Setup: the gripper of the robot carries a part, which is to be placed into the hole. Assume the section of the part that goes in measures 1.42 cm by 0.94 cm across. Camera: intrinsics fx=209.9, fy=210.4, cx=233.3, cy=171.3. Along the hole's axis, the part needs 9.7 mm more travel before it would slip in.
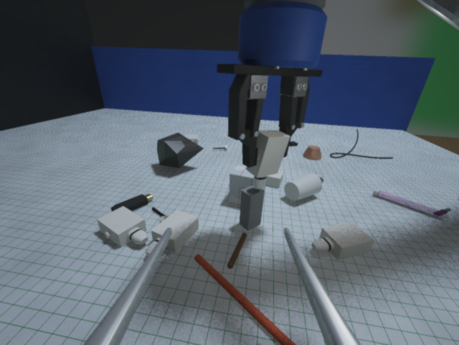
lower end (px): (257, 187)
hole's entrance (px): (253, 190)
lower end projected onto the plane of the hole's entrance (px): (256, 195)
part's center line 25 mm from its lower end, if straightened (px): (259, 165)
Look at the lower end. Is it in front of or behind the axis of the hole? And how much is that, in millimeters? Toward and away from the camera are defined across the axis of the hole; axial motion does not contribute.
10 mm in front
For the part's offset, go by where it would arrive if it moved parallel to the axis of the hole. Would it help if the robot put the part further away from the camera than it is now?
Yes
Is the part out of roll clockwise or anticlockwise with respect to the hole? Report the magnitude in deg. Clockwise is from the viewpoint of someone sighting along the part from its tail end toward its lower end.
Unclear from this view: probably between 22° clockwise and 13° anticlockwise. A closer look or another angle would help.
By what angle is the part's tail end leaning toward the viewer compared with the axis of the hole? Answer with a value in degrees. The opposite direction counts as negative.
1
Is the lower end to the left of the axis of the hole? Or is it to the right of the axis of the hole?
right
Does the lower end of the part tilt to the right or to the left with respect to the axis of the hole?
left
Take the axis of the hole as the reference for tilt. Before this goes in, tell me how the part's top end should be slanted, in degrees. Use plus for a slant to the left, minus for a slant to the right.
+10°
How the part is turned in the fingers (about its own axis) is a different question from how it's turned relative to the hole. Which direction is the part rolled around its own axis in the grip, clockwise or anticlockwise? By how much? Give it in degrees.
Can't tell exactly from this view: somewhere between 25° clockwise and 10° anticlockwise. I'd look again from closer, or from another side.
